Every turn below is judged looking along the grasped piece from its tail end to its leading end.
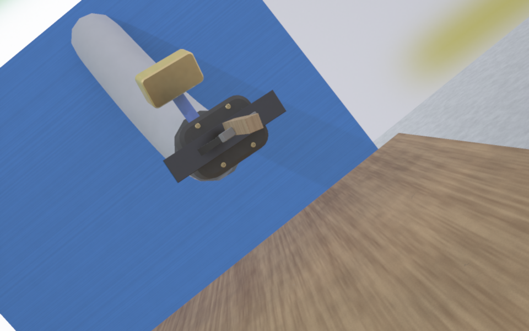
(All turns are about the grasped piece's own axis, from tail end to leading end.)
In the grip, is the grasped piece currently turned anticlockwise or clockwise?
anticlockwise

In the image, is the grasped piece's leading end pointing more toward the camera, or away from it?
toward
